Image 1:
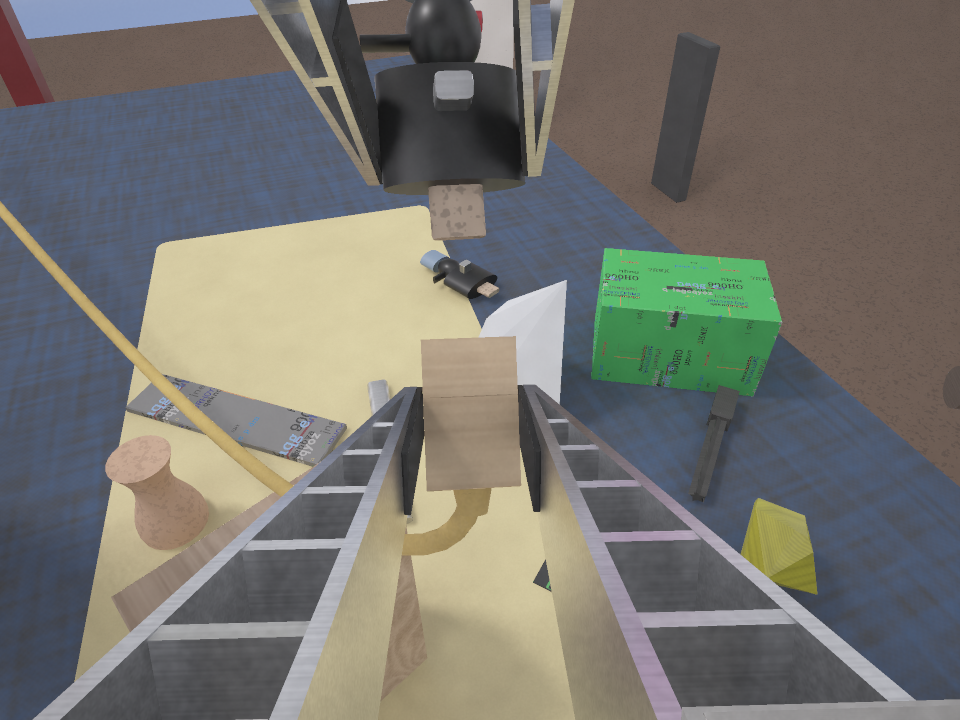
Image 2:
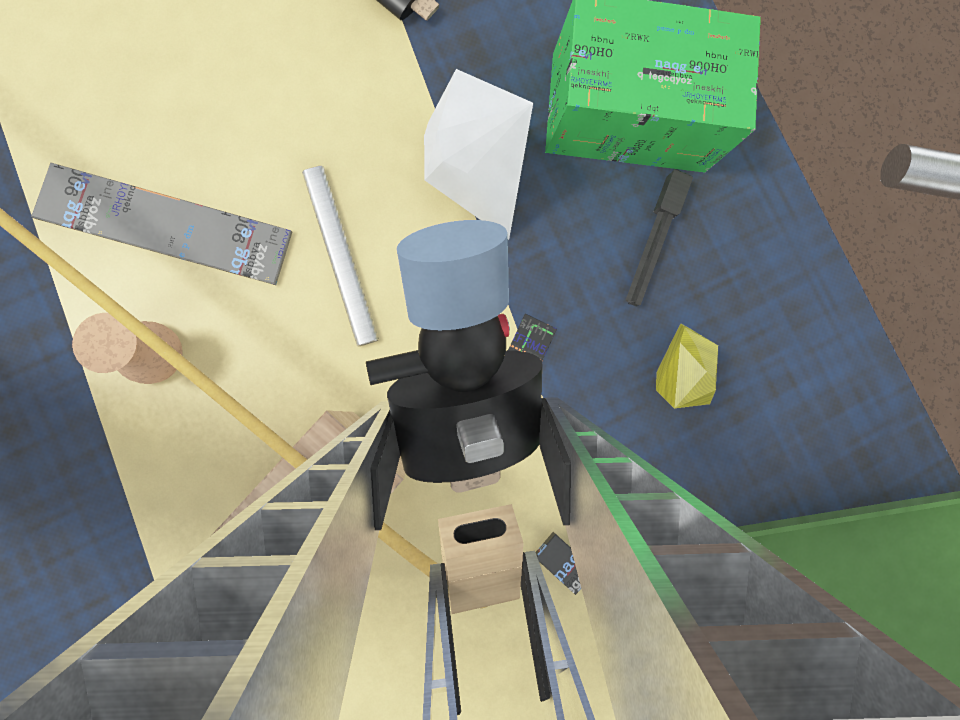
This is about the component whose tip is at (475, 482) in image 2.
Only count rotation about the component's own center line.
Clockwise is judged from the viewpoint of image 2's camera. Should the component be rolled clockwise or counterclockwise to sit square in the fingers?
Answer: clockwise
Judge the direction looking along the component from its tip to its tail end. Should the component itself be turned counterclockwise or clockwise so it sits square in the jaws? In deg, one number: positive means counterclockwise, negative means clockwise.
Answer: 13
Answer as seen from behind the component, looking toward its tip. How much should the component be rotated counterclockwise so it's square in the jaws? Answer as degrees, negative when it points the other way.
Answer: -13
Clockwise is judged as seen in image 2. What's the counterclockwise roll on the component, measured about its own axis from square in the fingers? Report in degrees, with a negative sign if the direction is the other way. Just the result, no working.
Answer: 13
